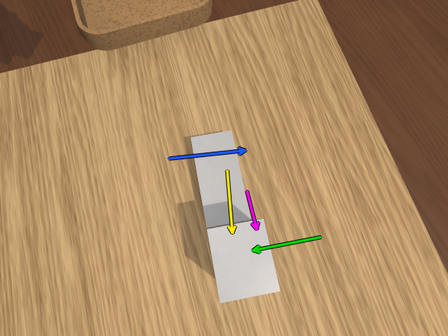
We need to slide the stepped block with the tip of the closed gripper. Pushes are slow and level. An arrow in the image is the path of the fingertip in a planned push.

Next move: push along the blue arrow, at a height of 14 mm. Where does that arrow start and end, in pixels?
From (169, 158) to (245, 150)

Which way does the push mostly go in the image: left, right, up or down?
right

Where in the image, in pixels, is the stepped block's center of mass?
(229, 224)

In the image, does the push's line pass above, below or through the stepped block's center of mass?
Above it

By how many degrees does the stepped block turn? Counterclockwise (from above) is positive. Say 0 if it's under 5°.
-37
